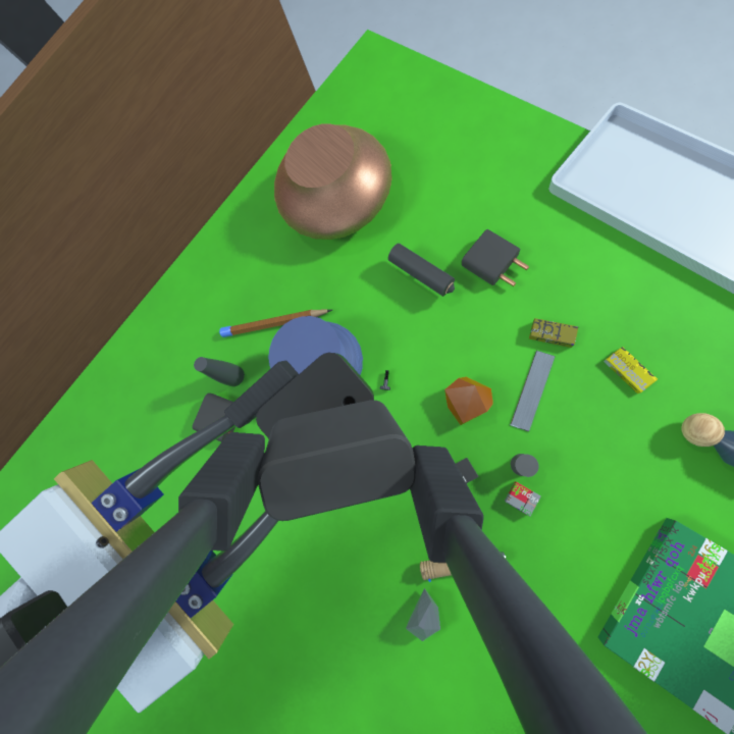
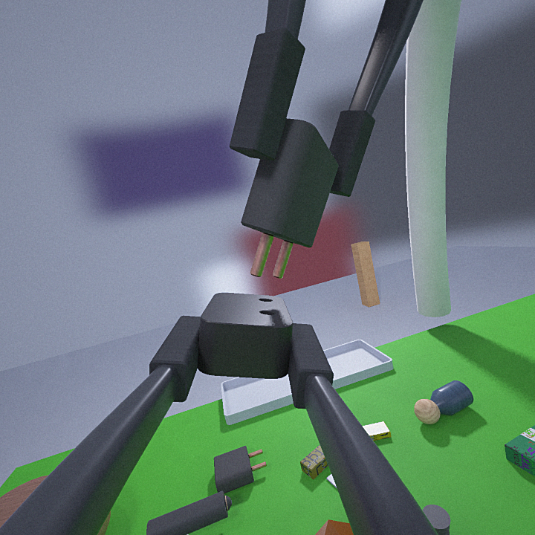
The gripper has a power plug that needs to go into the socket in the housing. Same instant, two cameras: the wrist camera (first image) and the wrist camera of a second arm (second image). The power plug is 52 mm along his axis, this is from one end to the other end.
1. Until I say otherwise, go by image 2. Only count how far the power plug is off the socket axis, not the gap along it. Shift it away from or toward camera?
Toward
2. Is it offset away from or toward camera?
Away
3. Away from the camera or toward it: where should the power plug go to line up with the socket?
Toward it
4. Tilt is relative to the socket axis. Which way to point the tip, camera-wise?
Away from the camera.
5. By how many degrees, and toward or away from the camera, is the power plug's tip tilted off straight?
2 degrees, toward the camera.
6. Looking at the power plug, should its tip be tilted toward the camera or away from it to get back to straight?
away
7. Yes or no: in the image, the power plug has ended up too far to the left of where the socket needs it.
Yes
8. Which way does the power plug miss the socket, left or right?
left
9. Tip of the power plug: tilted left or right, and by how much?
Left by 13°
